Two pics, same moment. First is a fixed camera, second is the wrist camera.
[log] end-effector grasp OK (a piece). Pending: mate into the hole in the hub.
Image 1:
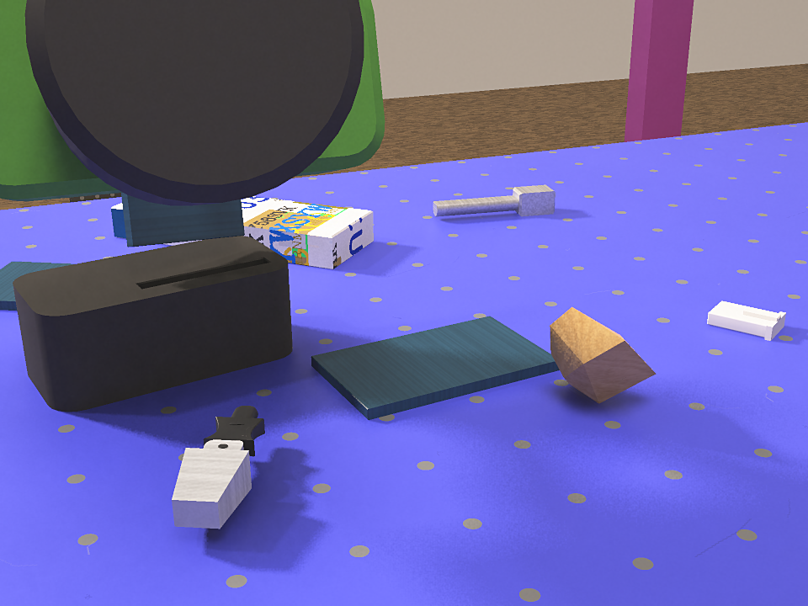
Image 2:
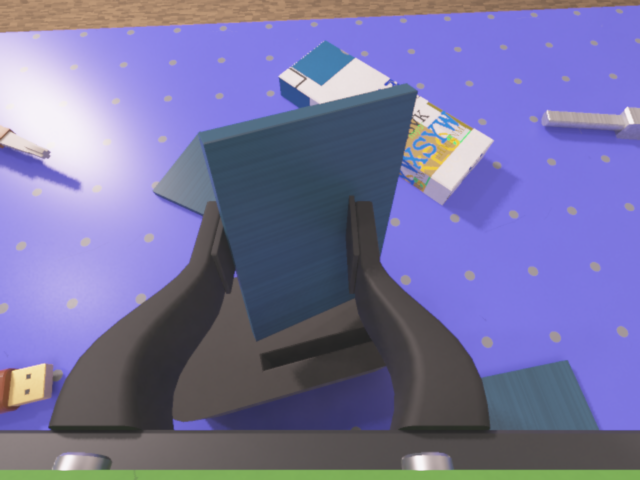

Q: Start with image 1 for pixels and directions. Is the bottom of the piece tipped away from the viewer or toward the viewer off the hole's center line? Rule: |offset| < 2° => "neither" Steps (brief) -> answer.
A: Bottom at [188, 241]
10 mm back along its center line: [184, 208]
If it were straight, that would be at [185, 210]
The difference has a component of 2.8 px away from the viewer
At about 0.93 px/mm, that's 2.8 / 0.93 = 3.0 mm
Its upper end leans asin(3.0 / 10) = 17° that way, so its bottom points toward the viewer
Final answer: Toward
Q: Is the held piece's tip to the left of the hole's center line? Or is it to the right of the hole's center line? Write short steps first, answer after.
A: Bottom at [188, 241], hole at [205, 272]
Gap along the axis ≈ 7.4 mm
Pushed straight in, it lands at [190, 263]
Its miss has a component of 13.9 px to the left
Scale that way ≈ 3.3 px/mm
Offset = 13.9 / 3.3 = 4.2 mm
Final answer: Left
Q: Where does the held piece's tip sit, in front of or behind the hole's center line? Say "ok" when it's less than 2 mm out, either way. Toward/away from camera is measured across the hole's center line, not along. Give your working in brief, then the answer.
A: Bottom at [188, 241], hole at [205, 272]
Gap along the axis ≈ 7.4 mm
Pushed straight in, it lands at [190, 263]
Its miss has a component of 9.9 px away from the viewer
Scale that way ≈ 1.09 px/mm
Offset = 9.9 / 1.09 = 9.1 mm
Final answer: Behind
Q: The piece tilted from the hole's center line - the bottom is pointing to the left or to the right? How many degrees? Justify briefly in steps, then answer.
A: Bottom at [188, 241]
10 mm back along its center line: [184, 208]
If it were straight, that would be at [185, 210]
The difference has a component of 0.6 px to the left
At about 3.32 px/mm, that's 0.6 / 3.32 = 0.2 mm
Its upper end leans asin(0.2 / 10) = 1° that way, so its bottom points to the right
Final answer: Right, 1°
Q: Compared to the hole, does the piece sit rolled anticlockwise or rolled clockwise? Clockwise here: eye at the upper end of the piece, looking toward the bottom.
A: Anticlockwise
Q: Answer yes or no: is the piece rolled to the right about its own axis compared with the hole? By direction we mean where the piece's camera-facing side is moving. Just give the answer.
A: Yes
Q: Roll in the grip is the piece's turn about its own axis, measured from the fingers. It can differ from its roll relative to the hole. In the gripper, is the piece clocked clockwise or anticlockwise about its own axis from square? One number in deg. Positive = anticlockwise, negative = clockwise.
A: 27
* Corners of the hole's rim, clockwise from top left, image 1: [136, 283], [263, 257], [270, 262], [142, 288]
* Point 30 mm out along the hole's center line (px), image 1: [196, 176]
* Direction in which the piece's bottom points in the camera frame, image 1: [0.09, 0.99, 0.10]
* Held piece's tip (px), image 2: [315, 310]
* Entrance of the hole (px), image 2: [326, 345]
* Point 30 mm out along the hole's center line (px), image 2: [328, 327]
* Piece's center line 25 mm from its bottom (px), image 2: [315, 260]
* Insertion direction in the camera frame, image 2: [-0.01, 0.41, 0.91]
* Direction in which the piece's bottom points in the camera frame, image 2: [-0.01, 0.66, 0.75]
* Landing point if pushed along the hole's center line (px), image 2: [315, 315]
